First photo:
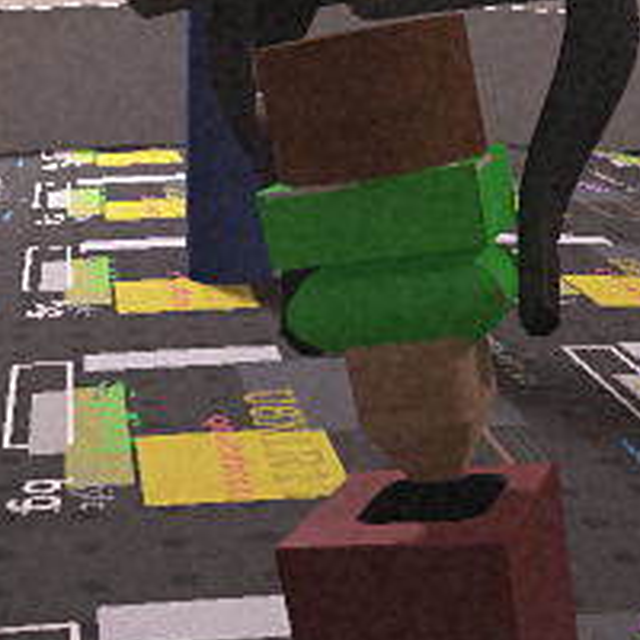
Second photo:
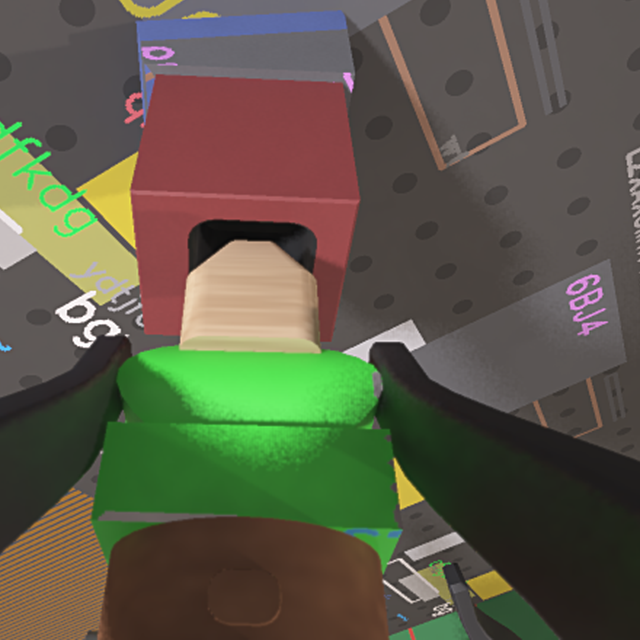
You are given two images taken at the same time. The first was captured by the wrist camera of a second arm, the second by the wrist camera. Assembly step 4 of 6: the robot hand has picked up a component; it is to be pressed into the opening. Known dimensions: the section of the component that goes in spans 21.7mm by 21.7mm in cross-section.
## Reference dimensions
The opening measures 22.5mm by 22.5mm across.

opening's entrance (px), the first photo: [434, 497]
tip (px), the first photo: [440, 471]
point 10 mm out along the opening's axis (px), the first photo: [425, 444]
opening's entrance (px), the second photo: [250, 268]
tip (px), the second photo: [252, 259]
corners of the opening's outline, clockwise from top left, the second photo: [192, 221], [315, 227], [302, 310], [193, 305]
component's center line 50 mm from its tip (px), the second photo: [246, 520]
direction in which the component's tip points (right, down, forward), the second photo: [0.03, -0.75, 0.66]
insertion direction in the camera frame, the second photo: [0.03, -0.72, 0.69]
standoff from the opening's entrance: 3 mm
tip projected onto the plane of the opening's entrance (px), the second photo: [252, 248]
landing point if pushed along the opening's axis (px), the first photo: [443, 487]
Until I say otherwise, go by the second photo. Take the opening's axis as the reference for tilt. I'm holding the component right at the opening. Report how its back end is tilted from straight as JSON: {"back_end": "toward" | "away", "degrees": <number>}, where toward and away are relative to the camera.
{"back_end": "away", "degrees": 2}
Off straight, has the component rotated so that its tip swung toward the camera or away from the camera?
Toward the camera
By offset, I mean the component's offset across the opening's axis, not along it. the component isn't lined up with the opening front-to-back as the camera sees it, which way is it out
forward, toward the camera
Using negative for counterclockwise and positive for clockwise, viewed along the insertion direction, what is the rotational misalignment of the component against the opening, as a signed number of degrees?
-2°
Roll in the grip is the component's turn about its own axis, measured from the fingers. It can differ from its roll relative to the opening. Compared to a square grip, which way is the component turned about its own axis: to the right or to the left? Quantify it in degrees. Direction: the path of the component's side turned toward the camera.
0 deg
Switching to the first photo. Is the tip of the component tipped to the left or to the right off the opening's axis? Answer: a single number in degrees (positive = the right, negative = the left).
1
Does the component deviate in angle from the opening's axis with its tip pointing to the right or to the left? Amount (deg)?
right, 1 deg
